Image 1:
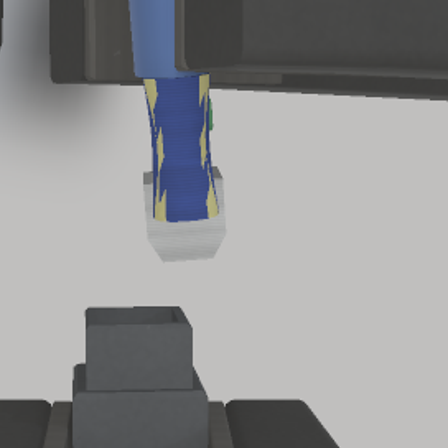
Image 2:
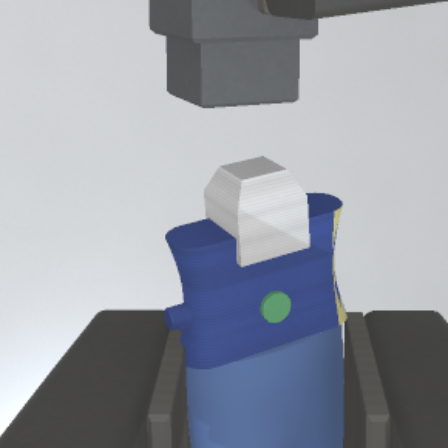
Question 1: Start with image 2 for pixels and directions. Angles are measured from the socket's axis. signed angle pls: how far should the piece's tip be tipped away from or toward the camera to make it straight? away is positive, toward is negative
+7°
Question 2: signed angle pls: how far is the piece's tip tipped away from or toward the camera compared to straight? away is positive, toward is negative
-7°
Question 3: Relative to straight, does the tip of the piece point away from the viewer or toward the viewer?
toward
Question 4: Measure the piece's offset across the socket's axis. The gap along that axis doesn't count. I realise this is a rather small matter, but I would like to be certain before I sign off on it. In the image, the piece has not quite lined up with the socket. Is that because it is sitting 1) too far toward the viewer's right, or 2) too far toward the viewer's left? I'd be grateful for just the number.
1
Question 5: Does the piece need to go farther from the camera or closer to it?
Farther from the camera, by 5 mm.
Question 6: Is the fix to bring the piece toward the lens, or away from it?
Away from the lens, 5 mm.
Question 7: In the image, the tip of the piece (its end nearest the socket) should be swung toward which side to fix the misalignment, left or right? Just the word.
right
